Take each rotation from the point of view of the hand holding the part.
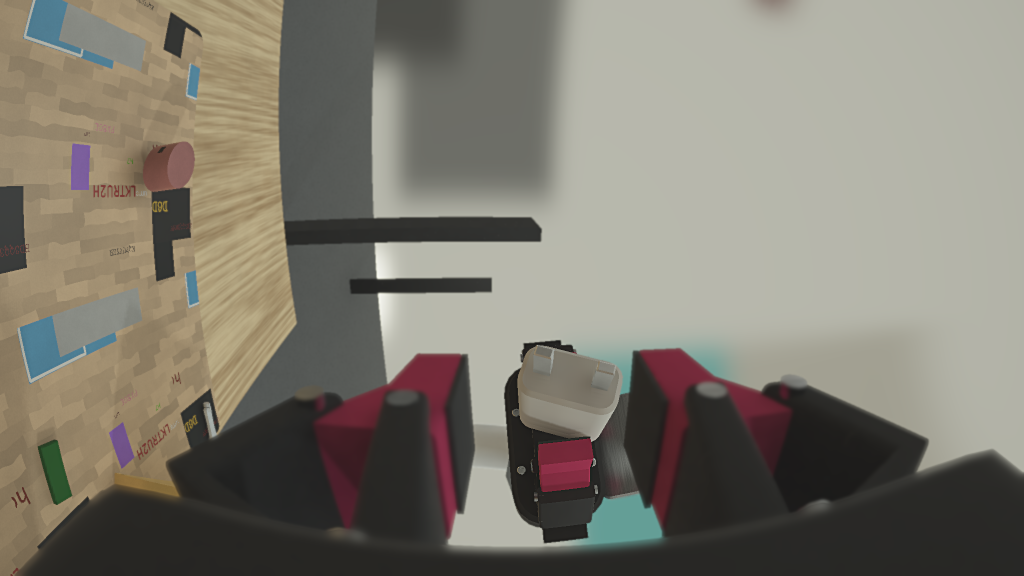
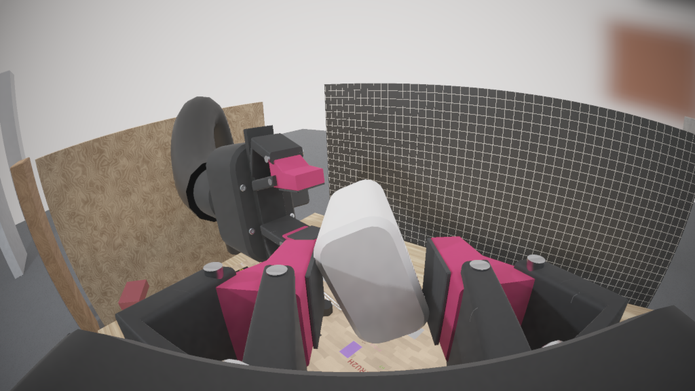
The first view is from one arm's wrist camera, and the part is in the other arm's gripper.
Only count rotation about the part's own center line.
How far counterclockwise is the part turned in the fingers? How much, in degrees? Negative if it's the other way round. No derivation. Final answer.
22
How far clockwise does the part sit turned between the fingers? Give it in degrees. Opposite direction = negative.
-22
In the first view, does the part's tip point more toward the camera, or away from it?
Toward
